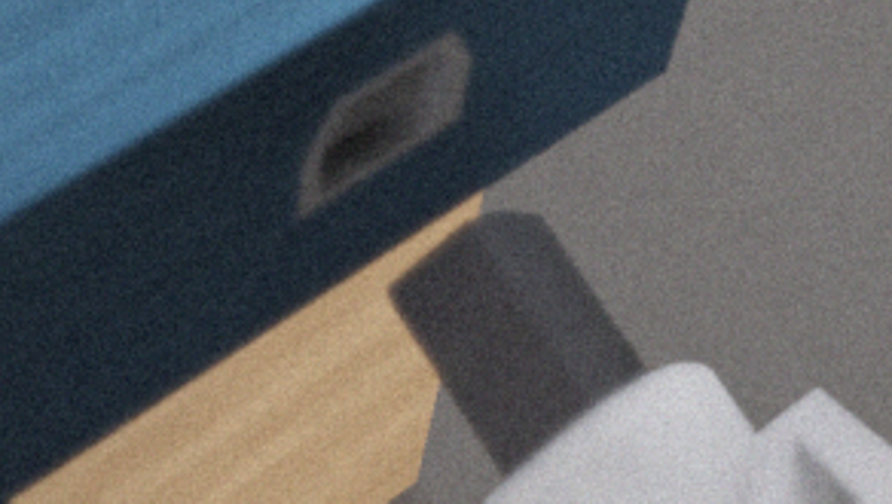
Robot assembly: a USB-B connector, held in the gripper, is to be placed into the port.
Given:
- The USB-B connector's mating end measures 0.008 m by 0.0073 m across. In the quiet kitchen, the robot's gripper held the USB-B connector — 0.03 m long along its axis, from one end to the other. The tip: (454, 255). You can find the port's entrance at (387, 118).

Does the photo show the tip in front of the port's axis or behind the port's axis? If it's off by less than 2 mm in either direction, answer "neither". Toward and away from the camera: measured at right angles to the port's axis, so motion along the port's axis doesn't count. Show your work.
Tip at (454, 255), port at (387, 118)
Gap along the axis ≈ 8.1 mm
Pushed straight in, it lands at (361, 145)
Its miss has a component of 3.8 px away from the viewer
Scale that way ≈ 6.98 px/mm
Offset = 3.8 / 6.98 = 0.5 mm
So: neither
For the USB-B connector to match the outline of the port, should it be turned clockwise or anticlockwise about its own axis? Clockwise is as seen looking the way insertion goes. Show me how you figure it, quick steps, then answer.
Across its tip, its midline runs from (396, 303) to (511, 207)
Matched to the port, that would run from (388, 292) to (517, 220)
So it's rolled about 39° anticlockwise
So: clockwise
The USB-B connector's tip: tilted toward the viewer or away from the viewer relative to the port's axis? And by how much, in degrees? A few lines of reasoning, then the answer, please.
Tip at (454, 255)
10 mm back along its center line: (560, 415)
If it were straight, that would be at (575, 399)
The difference has a component of 2.1 px away from the viewer
At about 4.95 px/mm, that's 2.1 / 4.95 = 0.4 mm
Its back end leans asin(0.4 / 10) = 2° that way, so its tip points toward the viewer
So: 2° toward
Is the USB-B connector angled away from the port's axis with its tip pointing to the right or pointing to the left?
right
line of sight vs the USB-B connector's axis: 74°
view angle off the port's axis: 68°
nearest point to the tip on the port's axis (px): (481, 227)
